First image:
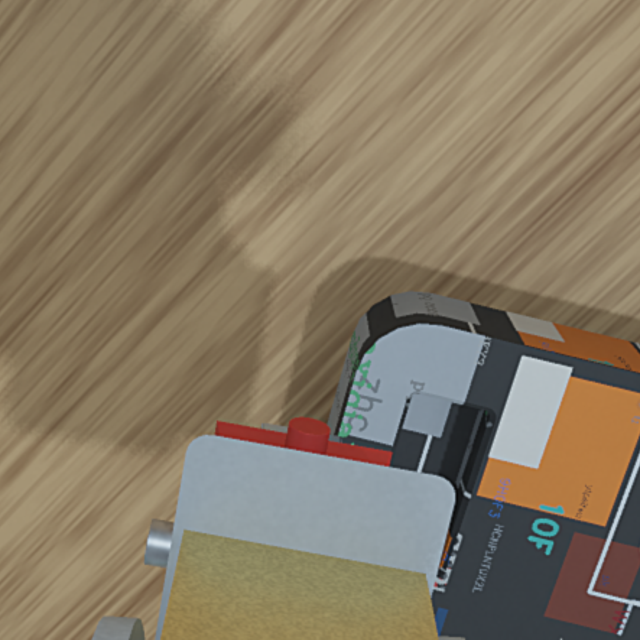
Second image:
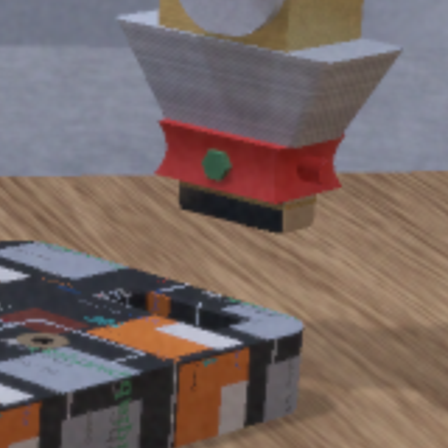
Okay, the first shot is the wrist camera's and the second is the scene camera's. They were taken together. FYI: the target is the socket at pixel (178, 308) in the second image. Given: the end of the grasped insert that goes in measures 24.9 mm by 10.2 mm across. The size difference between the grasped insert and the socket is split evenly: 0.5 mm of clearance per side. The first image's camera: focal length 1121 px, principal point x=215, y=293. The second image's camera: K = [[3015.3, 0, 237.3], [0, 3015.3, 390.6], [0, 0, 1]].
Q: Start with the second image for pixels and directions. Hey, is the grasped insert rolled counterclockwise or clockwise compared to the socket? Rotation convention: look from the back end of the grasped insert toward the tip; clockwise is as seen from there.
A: counterclockwise

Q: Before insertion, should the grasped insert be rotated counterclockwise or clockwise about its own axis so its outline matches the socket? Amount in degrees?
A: 4° clockwise

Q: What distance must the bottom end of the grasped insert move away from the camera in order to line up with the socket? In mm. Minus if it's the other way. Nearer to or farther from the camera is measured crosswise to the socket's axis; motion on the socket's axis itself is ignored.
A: -16.4

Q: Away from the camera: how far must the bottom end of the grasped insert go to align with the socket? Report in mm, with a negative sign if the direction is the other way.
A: -16.4

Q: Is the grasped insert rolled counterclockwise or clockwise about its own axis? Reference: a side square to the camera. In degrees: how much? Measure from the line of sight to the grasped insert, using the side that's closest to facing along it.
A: 36° clockwise

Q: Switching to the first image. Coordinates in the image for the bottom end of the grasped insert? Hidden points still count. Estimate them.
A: x=284, y=512

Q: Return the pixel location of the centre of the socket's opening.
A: x=426, y=486

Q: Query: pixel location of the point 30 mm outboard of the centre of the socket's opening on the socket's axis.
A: x=453, y=603

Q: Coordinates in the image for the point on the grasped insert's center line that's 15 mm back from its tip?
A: x=282, y=573

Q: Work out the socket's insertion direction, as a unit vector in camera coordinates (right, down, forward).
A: [0.08, -0.29, 0.96]

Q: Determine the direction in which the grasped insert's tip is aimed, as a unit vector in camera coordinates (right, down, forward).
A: [0.08, -0.29, 0.96]

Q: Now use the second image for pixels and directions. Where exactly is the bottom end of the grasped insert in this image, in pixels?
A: x=245, y=217

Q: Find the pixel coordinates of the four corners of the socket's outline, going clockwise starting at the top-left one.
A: x=106, y=297, x=146, y=288, x=250, y=319, x=210, y=329

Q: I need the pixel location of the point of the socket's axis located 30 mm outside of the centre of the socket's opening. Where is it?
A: x=189, y=149

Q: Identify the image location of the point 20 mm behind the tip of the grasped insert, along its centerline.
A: x=253, y=113

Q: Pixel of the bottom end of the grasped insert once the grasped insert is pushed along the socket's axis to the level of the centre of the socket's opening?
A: x=239, y=289

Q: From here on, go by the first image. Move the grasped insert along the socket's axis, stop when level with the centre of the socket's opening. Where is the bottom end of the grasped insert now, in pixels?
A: x=286, y=466
